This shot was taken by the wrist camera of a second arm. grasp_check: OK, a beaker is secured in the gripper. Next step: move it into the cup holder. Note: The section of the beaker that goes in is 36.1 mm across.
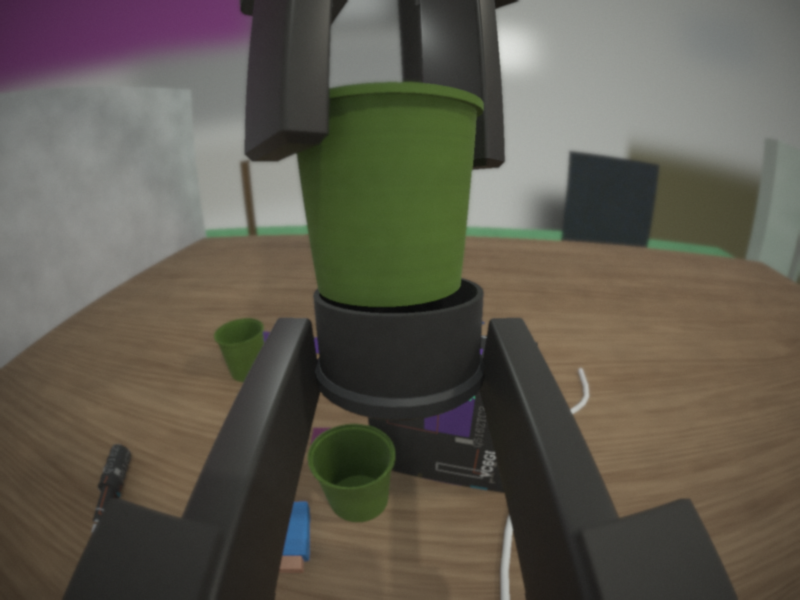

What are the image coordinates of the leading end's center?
x=389, y=281
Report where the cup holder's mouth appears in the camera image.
x=398, y=288
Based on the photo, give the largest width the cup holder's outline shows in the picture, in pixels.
158 px
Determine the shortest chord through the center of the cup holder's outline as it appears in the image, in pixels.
41 px
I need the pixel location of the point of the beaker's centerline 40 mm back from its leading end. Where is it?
x=384, y=120
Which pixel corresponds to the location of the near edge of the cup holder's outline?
x=400, y=313
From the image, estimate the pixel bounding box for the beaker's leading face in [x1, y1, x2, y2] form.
[318, 264, 460, 306]
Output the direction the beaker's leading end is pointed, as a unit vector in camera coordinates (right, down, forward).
[0.02, 0.95, 0.32]
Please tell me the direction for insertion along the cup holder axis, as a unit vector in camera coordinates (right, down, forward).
[0.02, 0.96, 0.27]
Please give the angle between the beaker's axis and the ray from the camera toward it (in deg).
74°
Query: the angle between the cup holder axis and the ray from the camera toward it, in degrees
76°
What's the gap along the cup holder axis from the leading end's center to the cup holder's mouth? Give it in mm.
1 mm
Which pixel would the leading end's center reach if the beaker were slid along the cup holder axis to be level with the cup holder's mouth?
x=389, y=286
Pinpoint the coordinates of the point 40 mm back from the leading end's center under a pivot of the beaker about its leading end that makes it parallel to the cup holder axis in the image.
x=385, y=122
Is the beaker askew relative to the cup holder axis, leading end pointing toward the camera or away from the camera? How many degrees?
Away, 3°
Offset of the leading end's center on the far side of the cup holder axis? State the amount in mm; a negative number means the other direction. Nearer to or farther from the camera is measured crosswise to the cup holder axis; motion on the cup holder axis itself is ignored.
3
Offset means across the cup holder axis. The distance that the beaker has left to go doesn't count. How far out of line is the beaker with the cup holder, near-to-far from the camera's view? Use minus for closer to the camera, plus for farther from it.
+3 mm
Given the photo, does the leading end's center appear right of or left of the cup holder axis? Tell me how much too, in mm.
Left, 2 mm
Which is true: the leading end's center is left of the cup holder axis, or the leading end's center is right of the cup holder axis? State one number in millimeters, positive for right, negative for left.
-2
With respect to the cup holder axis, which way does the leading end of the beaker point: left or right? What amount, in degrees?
0°
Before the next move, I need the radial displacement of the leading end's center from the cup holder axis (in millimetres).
4 mm
